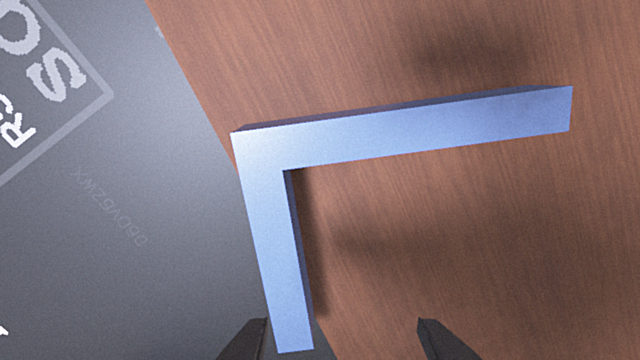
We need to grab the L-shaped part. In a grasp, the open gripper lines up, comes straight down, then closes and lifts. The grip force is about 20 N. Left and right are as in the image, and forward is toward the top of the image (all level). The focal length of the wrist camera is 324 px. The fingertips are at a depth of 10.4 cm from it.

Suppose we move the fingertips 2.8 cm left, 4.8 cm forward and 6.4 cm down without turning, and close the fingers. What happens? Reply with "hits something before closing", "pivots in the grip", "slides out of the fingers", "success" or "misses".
hits something before closing
